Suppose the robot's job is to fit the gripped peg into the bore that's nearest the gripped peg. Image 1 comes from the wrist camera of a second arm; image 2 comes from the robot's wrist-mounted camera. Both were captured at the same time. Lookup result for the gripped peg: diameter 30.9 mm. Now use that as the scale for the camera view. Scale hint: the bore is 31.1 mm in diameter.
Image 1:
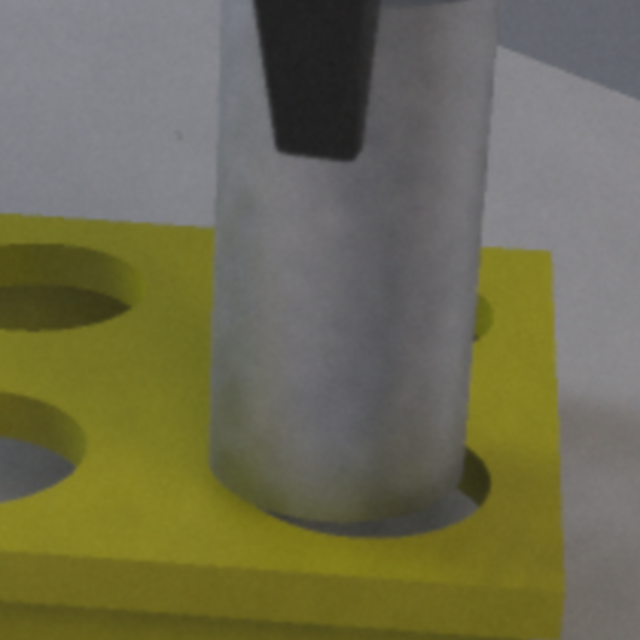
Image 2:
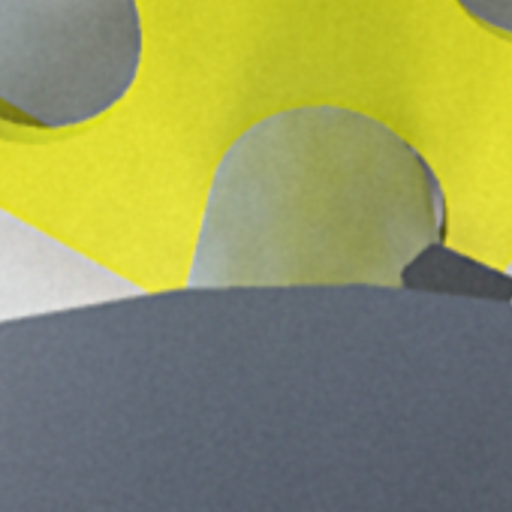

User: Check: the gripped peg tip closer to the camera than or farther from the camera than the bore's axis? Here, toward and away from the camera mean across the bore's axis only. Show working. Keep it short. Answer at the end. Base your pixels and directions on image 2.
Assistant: Image 2: tip at (320, 212), bore at (337, 225)
Image 1: tip at (336, 459), bore at (363, 474)
Let g be the gap along the axis, d the offset away from image 2's camera, and s the offset to the right in image 2
s ≈ -2.4 mm
In image 2 it looks -1.8 mm out along the axis: 0.42 g + 0.91 d + 0.02 s = -1.8
In image 1 it looks 1.6 mm out along the axis: 0.88 g - 0.4 d + 0.25 s = 1.6
Solving: g = 1.3 mm, d = -2.5 mm
Answer: Closer
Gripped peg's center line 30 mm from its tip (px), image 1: (348, 230)
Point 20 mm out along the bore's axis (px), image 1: (371, 324)
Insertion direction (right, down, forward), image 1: [-0.05, 0.90, 0.42]
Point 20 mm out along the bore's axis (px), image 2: (338, 292)
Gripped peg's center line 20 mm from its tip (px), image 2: (319, 279)
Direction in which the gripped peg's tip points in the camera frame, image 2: [-0.02, -0.46, 0.89]
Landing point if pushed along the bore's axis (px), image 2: (320, 208)
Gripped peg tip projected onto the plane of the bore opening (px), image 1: (335, 469)
